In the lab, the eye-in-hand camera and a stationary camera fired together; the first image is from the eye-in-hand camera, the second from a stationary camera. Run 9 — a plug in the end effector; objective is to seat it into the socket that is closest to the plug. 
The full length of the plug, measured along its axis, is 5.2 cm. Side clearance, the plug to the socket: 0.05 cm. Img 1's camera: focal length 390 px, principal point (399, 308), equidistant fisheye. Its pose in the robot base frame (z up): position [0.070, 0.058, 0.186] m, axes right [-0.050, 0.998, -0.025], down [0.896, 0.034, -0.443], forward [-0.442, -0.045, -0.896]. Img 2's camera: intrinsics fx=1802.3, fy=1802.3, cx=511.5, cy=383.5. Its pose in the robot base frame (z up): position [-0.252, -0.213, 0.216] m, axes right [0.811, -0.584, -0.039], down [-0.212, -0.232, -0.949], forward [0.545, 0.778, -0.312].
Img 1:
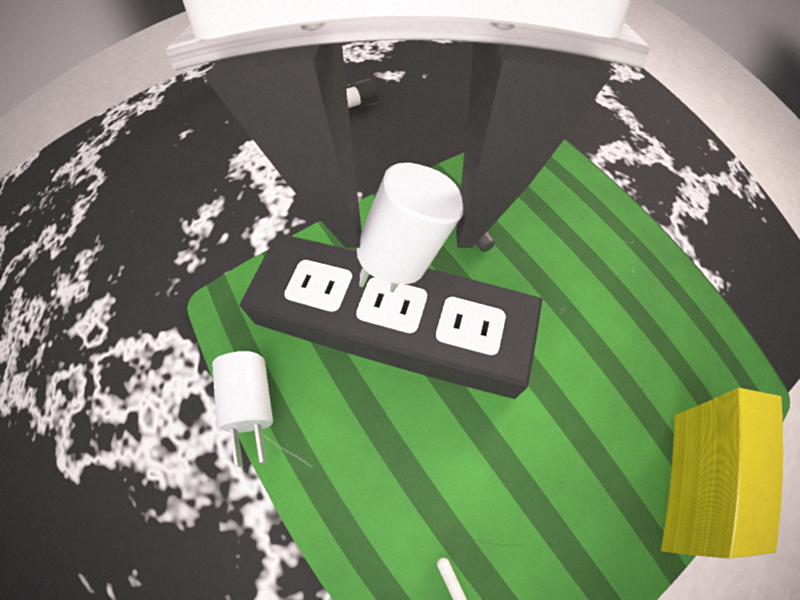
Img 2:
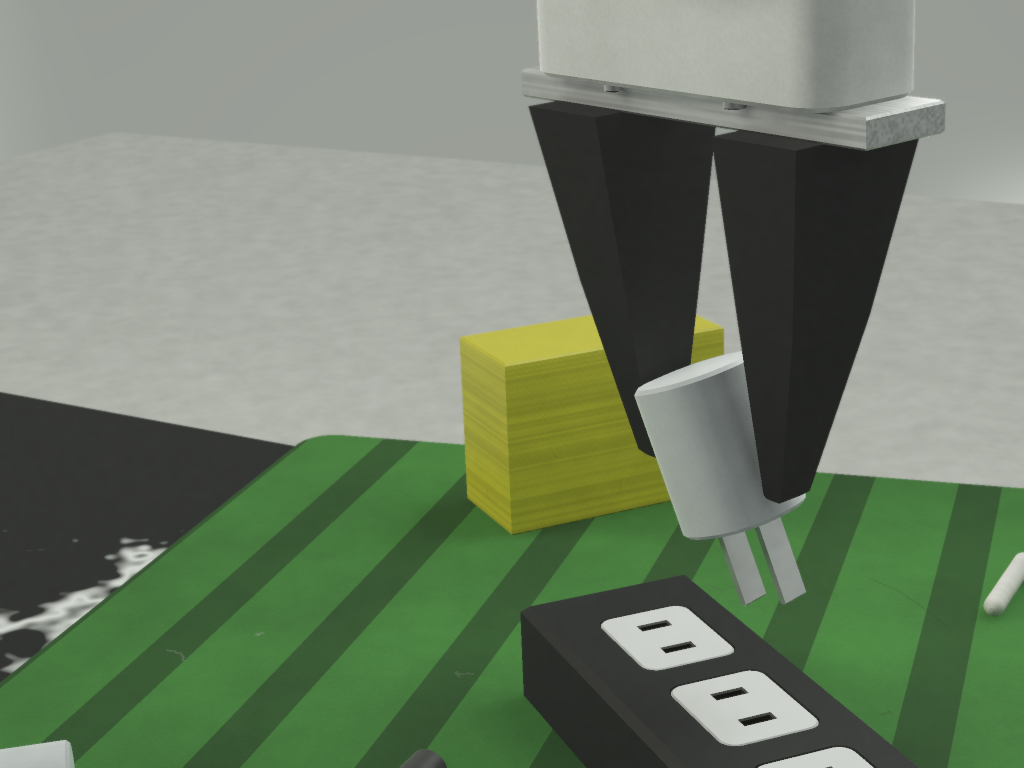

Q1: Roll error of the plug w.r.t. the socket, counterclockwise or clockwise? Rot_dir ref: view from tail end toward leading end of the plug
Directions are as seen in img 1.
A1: Counterclockwise

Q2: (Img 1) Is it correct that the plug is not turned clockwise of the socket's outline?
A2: Yes

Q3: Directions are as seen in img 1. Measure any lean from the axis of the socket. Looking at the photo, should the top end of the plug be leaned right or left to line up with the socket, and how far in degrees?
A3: Left, 21°

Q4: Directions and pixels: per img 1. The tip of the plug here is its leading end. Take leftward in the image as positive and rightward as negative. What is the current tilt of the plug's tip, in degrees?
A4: 21°

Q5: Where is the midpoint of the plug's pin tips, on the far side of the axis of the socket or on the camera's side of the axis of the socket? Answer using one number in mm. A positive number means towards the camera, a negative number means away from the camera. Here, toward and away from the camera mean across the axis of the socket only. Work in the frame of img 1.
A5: 3

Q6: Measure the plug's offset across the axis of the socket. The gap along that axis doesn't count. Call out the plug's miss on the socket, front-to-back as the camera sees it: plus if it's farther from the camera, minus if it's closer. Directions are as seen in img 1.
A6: -3 mm

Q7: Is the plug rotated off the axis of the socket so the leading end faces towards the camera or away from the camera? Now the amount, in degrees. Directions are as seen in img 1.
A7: Towards, 3°

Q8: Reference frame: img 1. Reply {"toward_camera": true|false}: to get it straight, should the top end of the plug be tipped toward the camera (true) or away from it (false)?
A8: {"toward_camera": true}

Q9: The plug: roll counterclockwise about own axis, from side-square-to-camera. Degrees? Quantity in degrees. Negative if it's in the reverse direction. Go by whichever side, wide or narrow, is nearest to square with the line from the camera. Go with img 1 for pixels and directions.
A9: 20

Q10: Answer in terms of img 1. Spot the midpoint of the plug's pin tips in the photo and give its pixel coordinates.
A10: (376, 283)

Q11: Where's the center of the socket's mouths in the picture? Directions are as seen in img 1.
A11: (391, 303)

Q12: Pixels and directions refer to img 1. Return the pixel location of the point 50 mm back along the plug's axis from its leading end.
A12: (423, 194)

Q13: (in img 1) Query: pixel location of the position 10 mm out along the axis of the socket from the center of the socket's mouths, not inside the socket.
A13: (391, 293)

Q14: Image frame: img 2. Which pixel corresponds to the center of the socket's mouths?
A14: (743, 706)

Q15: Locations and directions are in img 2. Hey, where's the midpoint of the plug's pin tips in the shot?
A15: (774, 600)

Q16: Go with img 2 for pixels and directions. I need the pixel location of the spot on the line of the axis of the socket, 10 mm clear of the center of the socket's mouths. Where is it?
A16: (743, 664)

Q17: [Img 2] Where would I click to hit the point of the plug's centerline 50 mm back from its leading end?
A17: (697, 379)

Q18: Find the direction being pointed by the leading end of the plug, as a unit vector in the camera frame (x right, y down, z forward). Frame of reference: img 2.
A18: [0.33, 0.94, 0.08]

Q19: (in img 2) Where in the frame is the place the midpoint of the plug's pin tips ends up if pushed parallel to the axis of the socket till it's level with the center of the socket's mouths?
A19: (773, 708)

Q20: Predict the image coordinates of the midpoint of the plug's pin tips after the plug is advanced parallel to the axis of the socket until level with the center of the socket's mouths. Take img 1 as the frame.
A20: (380, 311)

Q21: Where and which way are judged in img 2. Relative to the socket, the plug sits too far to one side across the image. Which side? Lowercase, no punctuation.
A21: right
